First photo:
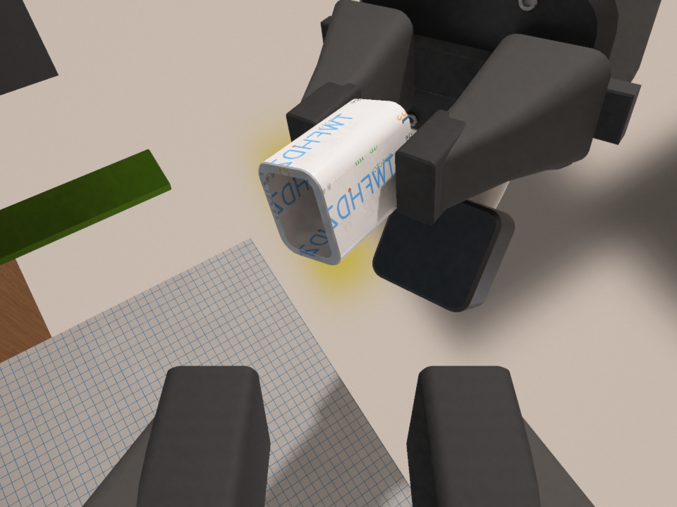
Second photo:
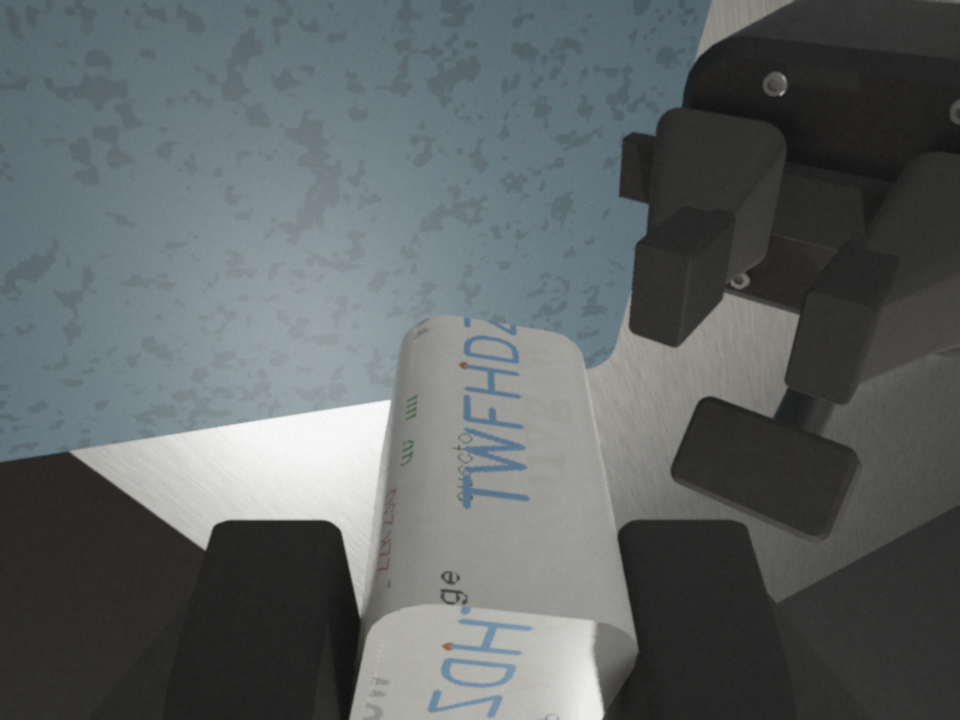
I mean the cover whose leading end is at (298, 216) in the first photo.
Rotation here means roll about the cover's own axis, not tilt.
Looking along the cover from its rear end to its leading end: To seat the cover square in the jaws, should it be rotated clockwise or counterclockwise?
Counterclockwise
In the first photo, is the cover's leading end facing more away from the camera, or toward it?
Toward
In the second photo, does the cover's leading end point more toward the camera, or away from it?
Away
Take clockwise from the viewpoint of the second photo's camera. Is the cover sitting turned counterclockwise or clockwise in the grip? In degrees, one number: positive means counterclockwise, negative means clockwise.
-11.8
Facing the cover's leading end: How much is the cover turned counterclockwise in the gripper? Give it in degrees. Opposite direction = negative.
11.8
